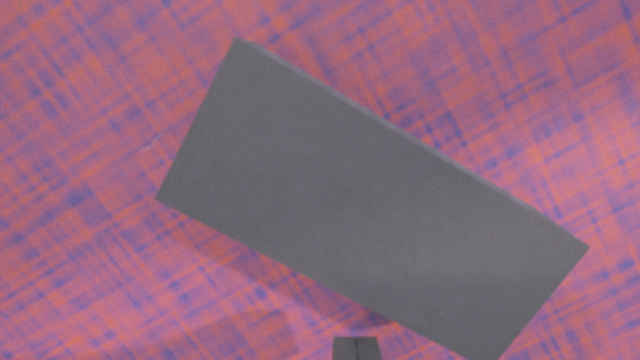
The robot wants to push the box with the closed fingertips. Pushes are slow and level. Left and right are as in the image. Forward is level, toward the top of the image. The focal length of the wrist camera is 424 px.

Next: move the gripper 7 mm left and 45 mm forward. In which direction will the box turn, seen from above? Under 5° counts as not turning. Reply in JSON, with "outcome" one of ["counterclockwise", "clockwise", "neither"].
{"outcome": "clockwise"}

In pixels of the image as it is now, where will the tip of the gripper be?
(331, 208)

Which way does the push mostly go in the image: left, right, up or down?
up

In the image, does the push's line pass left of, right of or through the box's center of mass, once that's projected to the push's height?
Left of it
